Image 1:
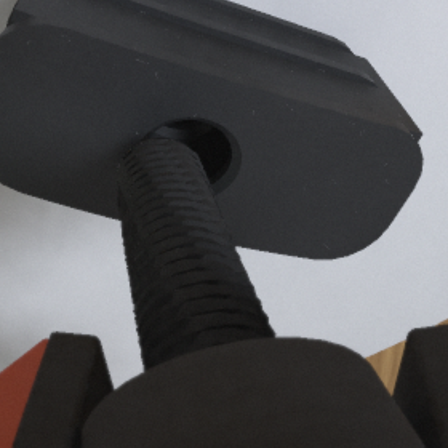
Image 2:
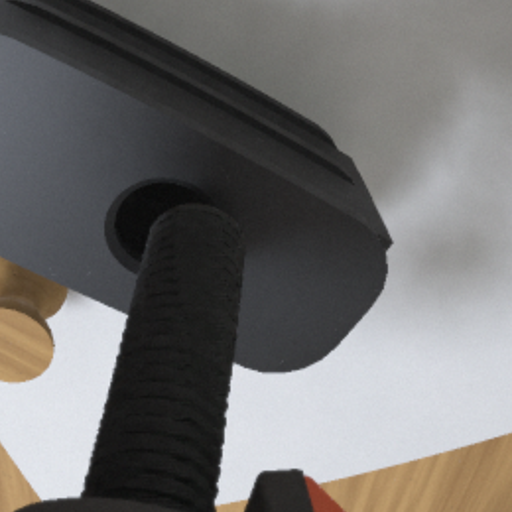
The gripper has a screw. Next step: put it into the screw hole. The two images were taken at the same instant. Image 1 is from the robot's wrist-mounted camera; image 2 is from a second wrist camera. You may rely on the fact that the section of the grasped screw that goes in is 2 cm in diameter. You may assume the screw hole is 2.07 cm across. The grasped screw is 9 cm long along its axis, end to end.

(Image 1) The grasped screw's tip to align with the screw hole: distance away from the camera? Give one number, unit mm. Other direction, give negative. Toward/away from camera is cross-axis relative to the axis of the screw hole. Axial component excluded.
-0.6
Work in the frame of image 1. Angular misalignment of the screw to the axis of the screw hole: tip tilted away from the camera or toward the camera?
Away
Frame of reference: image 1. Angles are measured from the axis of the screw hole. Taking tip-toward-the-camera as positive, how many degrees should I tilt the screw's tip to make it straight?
8.4 degrees
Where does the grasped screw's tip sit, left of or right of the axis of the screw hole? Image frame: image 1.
Left
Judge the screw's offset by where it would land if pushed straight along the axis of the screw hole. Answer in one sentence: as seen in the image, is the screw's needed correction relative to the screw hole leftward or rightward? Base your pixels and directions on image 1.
Its needed correction is rightward.
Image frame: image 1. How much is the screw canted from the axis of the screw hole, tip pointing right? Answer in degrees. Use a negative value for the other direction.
-6.3
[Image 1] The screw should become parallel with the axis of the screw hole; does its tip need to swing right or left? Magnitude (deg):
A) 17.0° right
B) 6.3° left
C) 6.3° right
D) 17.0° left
C
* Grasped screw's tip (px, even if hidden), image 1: (158,174)
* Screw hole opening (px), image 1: (188,162)
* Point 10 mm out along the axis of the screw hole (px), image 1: (191,189)
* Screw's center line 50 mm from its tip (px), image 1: (202,330)
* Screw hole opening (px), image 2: (163,231)
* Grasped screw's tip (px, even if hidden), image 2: (197,240)
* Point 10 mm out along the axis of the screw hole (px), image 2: (162,257)
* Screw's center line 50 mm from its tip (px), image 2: (159,445)
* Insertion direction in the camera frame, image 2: [0.07, -0.56, 0.83]
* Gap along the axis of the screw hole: 3.3 mm
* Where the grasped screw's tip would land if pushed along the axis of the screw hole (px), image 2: (197,232)
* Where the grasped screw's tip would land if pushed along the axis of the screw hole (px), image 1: (158,166)
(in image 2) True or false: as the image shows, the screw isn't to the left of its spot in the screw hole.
True
